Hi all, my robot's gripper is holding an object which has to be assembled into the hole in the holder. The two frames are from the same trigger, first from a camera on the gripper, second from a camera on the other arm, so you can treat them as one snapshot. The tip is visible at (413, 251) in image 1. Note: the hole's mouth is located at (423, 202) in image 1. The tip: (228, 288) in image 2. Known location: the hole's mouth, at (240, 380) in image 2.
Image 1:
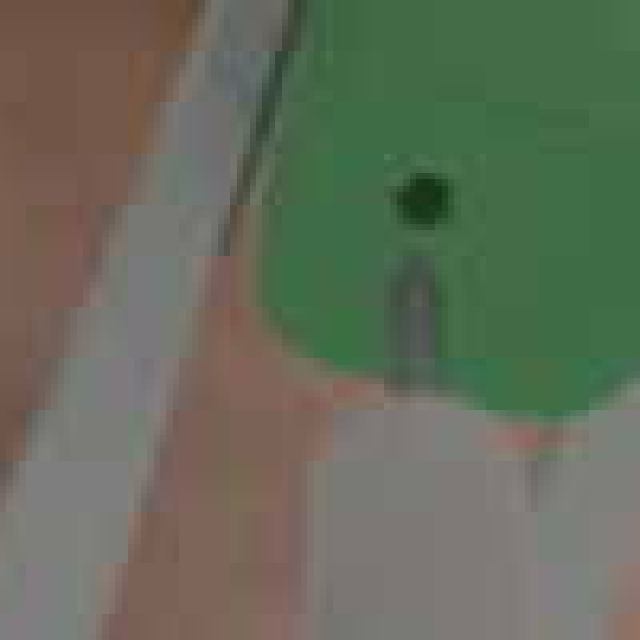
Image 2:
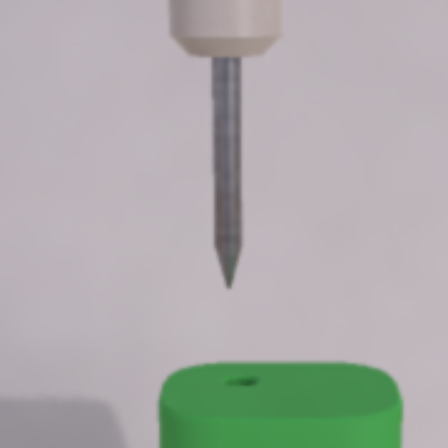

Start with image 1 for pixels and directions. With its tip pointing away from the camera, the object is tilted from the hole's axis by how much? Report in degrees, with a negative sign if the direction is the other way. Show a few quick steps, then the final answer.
Tip at (413, 251)
30 mm back along its center line: (418, 516)
If it were straight, that would be at (418, 516)
The difference has a component of 0.0 px away from the camera
At about 15.3 px/mm, that's 0.0 / 15.3 = 0.0 mm
Its back end leans asin(0.0 / 30) = 0° that way
So: 0

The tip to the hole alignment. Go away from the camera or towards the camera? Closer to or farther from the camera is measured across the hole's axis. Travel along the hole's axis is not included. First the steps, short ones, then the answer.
Image 1: tip at (413, 251), hole at (423, 202)
Image 2: tip at (228, 288), hole at (240, 380)
Let g be the gap along the axis, d the offset away from image 1's camera, and s the offset to the right in image 1
s ≈ -0.7 mm
In image 1 it looks 3.0 mm out along the axis: 0.46 g + 0.89 d = 3.0
In image 2 it looks 10.5 mm out along the axis: 0.96 g - 0.28 d + 0.08 s = 10.5
Solving: g = 10.4 mm, d = -2.0 mm
So: away

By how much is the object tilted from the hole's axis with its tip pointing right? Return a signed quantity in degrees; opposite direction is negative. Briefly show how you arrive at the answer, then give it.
Tip at (413, 251)
30 mm back along its center line: (418, 516)
If it were straight, that would be at (418, 516)
The difference has a component of 0.0 px right
At about 18.21 px/mm, that's 0.0 / 18.21 = 0.0 mm
Its back end leans asin(0.0 / 30) = 0° that way
So: 0
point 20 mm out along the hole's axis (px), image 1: (427, 359)
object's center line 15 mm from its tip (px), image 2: (227, 152)
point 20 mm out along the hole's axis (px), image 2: (239, 206)
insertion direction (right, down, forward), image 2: [0.00, 0.92, 0.40]
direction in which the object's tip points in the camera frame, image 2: [0.00, 0.92, 0.40]
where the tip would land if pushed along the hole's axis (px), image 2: (230, 375)
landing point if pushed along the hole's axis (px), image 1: (412, 173)

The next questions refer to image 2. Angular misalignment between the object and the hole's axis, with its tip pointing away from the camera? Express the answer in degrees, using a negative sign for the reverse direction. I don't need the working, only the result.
0
